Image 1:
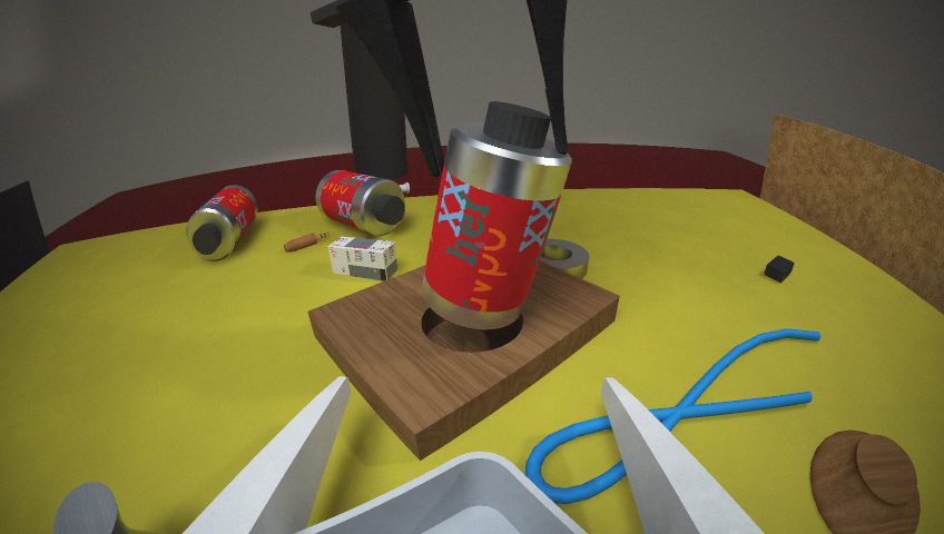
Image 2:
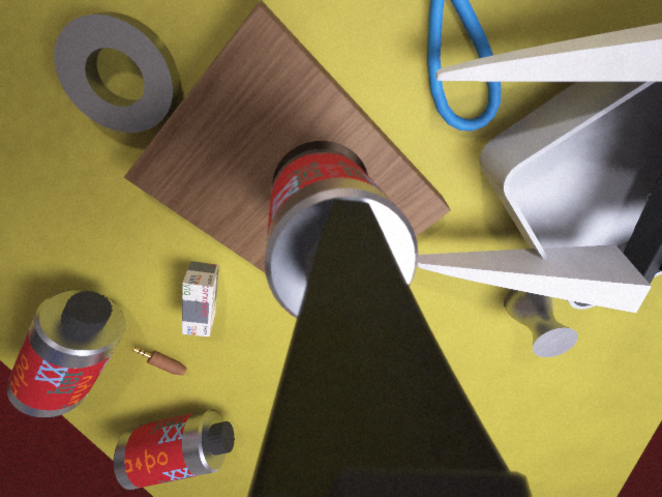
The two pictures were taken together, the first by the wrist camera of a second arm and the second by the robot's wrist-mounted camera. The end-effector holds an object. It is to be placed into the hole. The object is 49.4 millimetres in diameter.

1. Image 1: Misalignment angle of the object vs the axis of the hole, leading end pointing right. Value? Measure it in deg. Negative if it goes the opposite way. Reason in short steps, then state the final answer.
Leading end at (472, 298)
50 mm back along its center line: (496, 204)
If it were straight, that would be at (470, 199)
The difference has a component of 25.8 px right
At about 2.35 px/mm, that's 25.8 / 2.35 = 11.0 mm
Its back end leans asin(11.0 / 50) = 13° that way, so its leading end points left
Answer: -13
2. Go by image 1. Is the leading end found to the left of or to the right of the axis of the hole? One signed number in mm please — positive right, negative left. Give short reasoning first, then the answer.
Leading end at (472, 298), hole at (472, 319)
Gap along the axis ≈ 12.1 mm
Pushed straight in, it lands at (472, 318)
Its miss has a component of 0.3 px right
Scale that way ≈ 2.0 px/mm
Offset = 0.3 / 2.0 = 0.2 mm
Answer: +0.2
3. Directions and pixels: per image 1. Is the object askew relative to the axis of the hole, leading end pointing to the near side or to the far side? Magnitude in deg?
Far side, 4°
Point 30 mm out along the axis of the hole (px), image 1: (471, 266)
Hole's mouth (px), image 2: (321, 187)
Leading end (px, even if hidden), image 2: (320, 198)
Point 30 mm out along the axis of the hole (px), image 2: (323, 217)
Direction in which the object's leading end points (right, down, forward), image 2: [-0.12, -0.39, 0.91]
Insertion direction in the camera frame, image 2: [-0.06, -0.59, 0.81]
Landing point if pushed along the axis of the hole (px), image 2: (319, 187)
